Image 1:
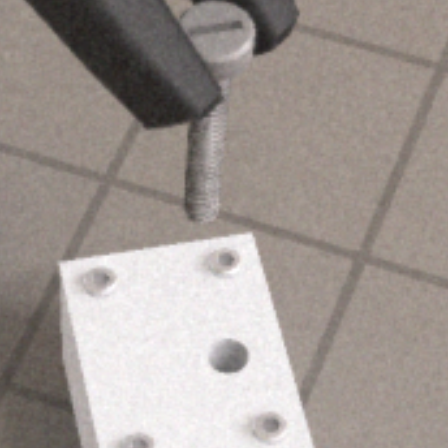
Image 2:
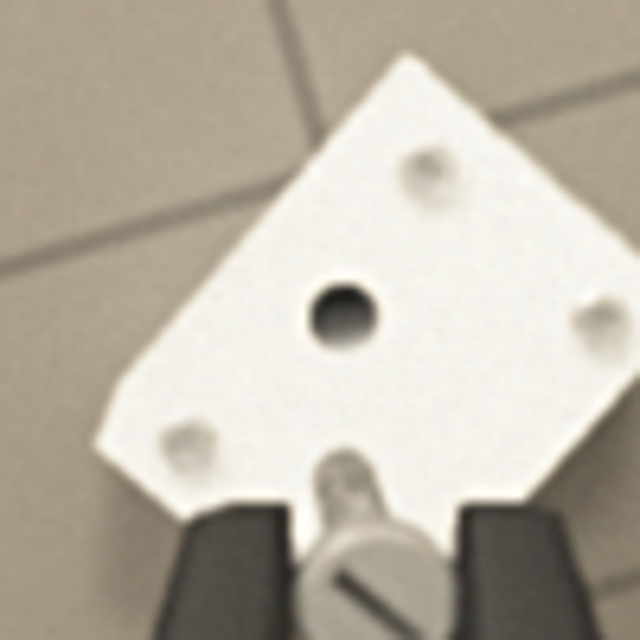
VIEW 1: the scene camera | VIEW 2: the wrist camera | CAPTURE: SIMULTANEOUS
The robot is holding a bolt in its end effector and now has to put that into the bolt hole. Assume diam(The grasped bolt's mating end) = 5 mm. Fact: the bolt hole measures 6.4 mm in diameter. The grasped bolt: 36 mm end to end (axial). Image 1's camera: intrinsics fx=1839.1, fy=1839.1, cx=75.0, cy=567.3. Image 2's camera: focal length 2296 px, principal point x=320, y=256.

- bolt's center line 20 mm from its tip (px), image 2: x=361, y=543

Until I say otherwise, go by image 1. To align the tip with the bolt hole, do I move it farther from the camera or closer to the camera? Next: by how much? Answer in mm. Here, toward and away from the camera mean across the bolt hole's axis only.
3.9 mm closer

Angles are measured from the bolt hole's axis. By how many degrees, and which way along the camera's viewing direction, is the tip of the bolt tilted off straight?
3.4° away from the camera

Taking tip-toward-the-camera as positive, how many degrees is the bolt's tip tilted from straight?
-3.4 degrees
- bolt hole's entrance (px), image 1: x=227, y=355
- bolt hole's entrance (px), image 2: x=343, y=318
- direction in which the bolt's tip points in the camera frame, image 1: [0.01, 0.43, 0.90]
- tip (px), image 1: x=200, y=210
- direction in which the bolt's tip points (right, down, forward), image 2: [-0.04, -0.11, 0.99]
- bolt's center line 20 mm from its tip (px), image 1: x=208, y=115
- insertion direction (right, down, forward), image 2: [0.00, -0.15, 0.99]
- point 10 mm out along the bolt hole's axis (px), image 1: x=231, y=315

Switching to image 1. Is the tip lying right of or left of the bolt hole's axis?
left

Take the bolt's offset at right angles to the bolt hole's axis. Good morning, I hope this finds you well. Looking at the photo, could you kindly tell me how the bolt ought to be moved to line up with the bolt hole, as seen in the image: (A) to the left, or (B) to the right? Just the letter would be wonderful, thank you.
B
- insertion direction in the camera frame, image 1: [0.02, 0.48, 0.88]
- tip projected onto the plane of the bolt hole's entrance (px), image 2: x=340, y=395
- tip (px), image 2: x=344, y=478
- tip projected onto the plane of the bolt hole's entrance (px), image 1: x=193, y=332
